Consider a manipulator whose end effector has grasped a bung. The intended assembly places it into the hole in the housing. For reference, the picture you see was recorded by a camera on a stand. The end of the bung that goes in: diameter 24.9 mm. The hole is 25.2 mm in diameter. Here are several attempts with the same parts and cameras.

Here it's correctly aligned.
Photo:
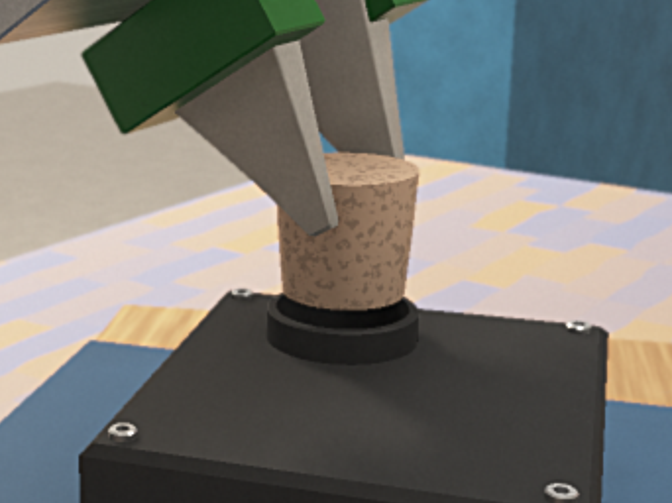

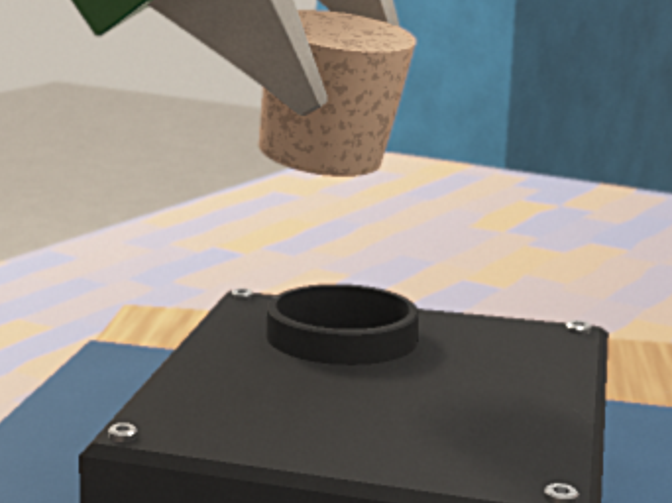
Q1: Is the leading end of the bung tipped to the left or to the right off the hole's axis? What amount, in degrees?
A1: left, 8.3 degrees
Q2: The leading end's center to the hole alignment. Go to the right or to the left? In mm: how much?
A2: right, 5.0 mm
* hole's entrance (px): (342, 306)
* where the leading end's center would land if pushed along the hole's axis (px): (316, 301)

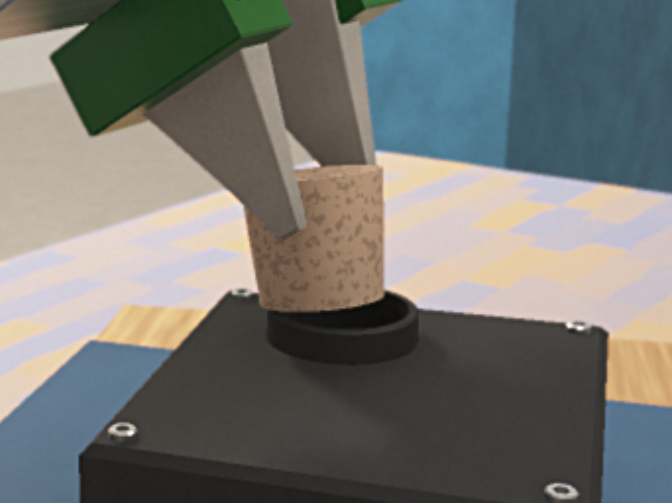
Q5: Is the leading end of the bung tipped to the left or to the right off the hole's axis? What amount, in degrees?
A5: right, 6.5 degrees
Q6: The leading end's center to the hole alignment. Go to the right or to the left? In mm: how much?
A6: right, 3.9 mm
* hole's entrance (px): (342, 306)
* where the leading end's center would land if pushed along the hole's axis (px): (321, 313)

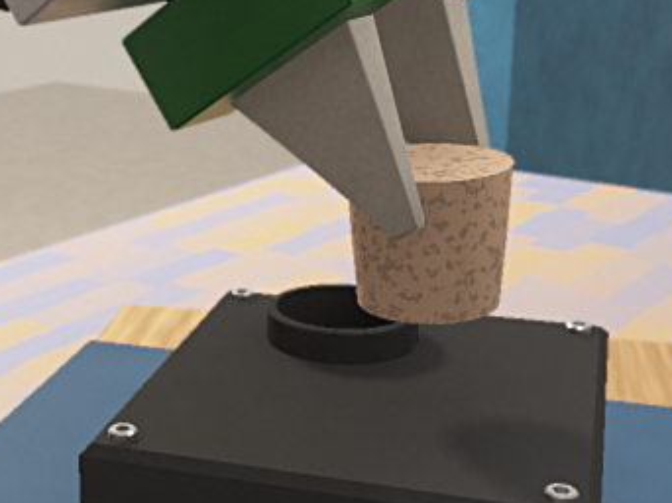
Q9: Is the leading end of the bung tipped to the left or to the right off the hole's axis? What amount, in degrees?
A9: right, 2.4 degrees
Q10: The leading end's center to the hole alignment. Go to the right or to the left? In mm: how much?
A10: left, 14.8 mm
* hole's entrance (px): (342, 306)
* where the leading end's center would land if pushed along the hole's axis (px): (424, 361)

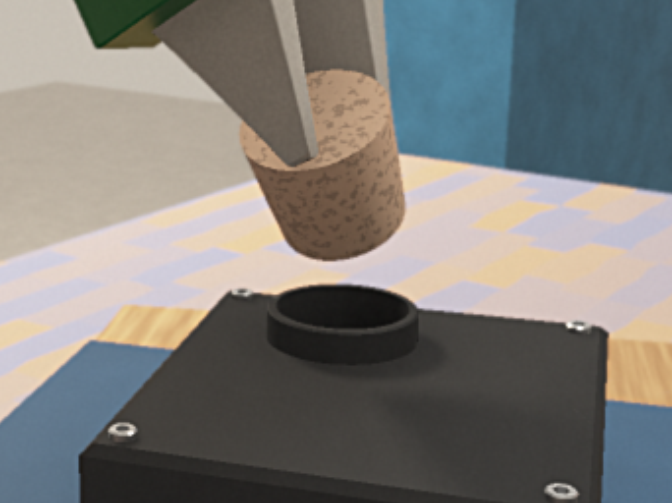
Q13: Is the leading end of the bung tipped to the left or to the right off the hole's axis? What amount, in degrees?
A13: right, 13.6 degrees
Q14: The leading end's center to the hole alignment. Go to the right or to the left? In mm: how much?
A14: right, 0.4 mm
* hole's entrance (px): (342, 306)
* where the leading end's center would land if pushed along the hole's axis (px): (340, 312)

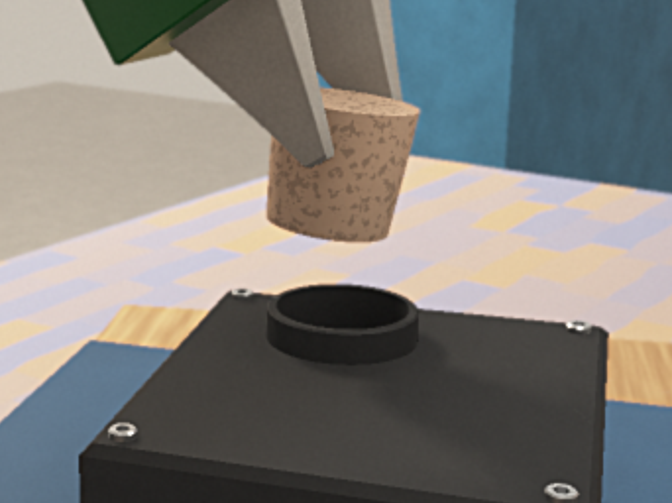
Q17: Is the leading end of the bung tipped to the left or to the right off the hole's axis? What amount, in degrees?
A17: left, 7.5 degrees
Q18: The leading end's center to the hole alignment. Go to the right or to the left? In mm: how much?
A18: right, 3.3 mm
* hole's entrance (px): (342, 306)
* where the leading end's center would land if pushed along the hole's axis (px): (324, 305)

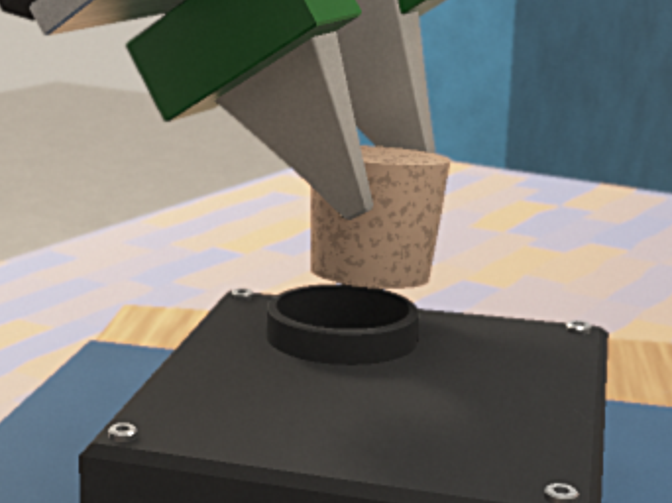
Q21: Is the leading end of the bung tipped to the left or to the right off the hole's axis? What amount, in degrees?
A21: left, 3.2 degrees
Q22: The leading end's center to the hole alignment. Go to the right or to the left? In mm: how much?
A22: left, 4.9 mm
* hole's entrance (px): (342, 306)
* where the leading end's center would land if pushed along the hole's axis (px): (368, 291)

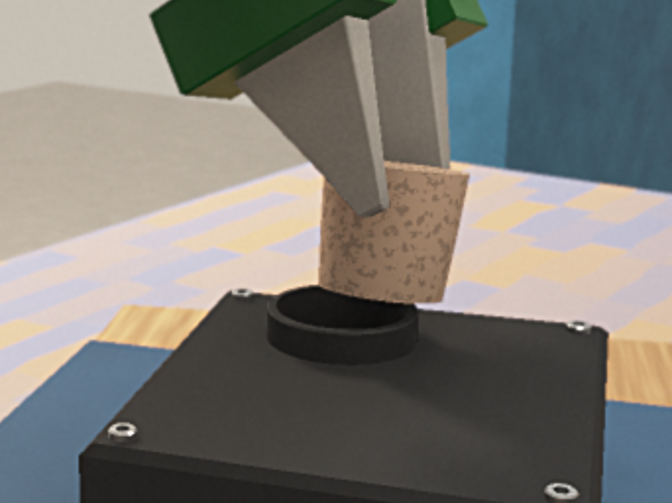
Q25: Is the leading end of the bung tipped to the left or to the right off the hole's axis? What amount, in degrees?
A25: left, 5.3 degrees
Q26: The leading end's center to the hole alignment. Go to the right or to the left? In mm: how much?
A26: left, 6.9 mm
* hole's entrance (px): (342, 306)
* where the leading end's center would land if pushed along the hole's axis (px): (379, 313)
